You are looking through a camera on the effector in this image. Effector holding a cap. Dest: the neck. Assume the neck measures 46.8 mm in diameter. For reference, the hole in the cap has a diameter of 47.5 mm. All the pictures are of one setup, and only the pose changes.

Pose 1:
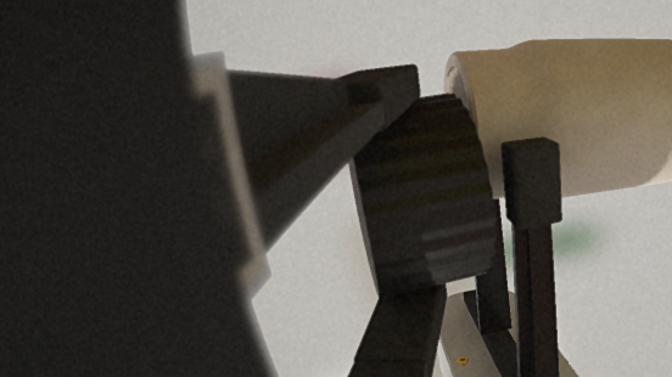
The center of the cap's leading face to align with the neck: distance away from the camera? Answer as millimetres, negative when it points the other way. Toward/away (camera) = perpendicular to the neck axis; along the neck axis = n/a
15
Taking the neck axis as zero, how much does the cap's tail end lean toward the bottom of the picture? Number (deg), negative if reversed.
3.6
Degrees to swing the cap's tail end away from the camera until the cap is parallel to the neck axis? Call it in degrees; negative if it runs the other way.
3.5
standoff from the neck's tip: 3 mm

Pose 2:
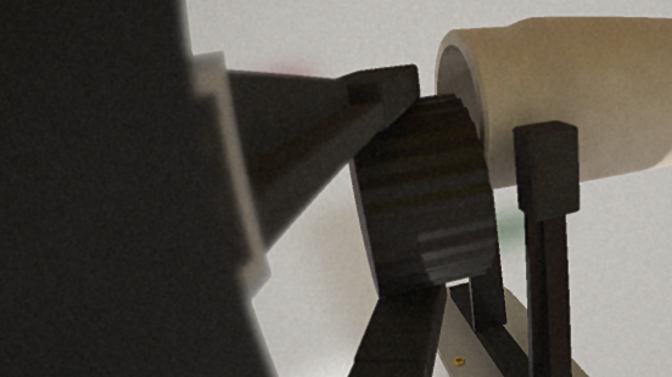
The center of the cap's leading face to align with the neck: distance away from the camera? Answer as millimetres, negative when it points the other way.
2
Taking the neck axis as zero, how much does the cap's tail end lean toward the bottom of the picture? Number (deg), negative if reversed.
1.5
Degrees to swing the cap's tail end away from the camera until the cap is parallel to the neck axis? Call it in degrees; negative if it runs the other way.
-1.9
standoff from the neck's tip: 2 mm

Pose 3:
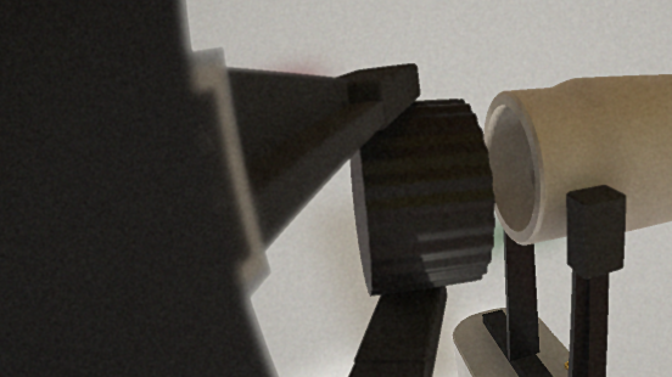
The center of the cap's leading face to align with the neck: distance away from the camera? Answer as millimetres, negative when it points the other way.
5
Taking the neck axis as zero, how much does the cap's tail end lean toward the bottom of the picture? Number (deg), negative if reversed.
-2.7
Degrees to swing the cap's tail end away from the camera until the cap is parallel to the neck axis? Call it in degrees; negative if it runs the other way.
0.8
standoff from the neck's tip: 16 mm

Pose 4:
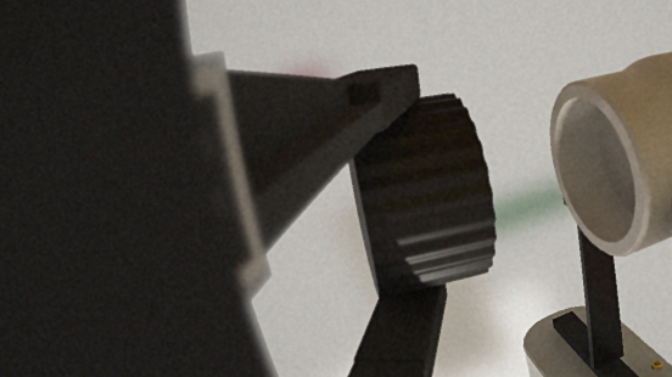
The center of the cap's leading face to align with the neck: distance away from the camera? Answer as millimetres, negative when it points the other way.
-21
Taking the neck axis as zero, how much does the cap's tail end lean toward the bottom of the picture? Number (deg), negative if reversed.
-5.0
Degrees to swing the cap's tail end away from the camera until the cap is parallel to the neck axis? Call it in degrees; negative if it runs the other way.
1.9
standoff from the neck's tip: 28 mm

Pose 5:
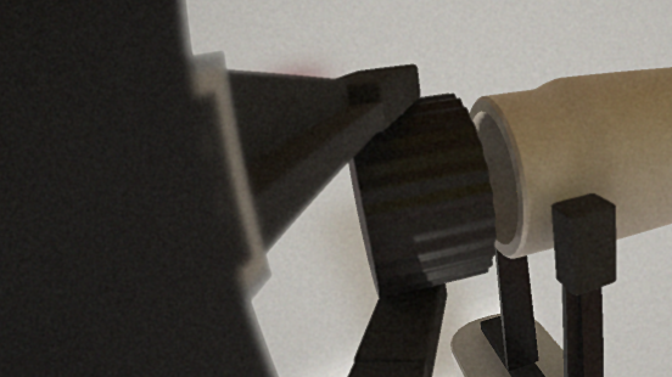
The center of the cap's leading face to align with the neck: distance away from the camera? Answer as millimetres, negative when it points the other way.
0
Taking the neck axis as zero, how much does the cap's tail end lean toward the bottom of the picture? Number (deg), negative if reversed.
0.0
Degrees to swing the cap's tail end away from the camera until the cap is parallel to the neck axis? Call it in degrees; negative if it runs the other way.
0.0
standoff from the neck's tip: 8 mm
